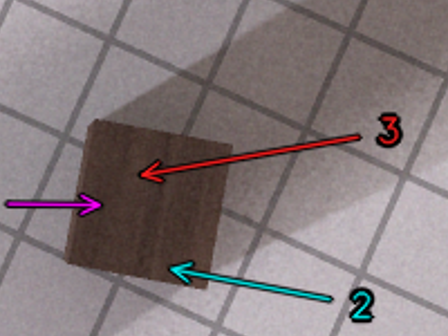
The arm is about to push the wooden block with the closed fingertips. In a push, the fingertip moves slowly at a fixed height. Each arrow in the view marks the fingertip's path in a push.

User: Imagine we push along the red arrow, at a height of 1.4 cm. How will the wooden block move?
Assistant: It slides, and turns counterclockwise by about 40° (seen from above).
